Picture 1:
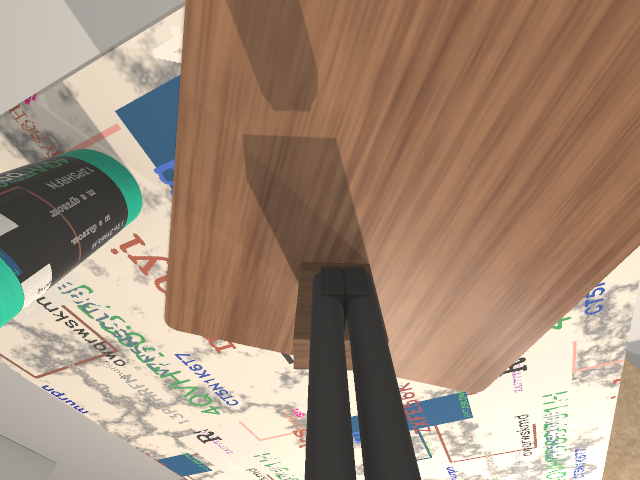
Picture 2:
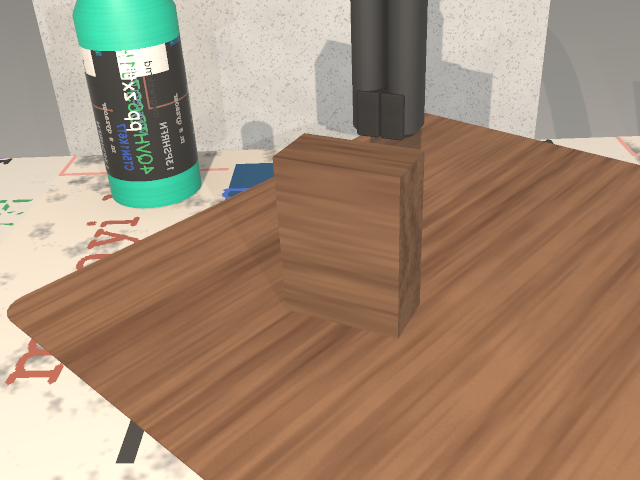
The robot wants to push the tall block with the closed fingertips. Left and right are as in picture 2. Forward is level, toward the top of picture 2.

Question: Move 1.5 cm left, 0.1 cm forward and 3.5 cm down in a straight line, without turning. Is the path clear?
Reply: Yes.
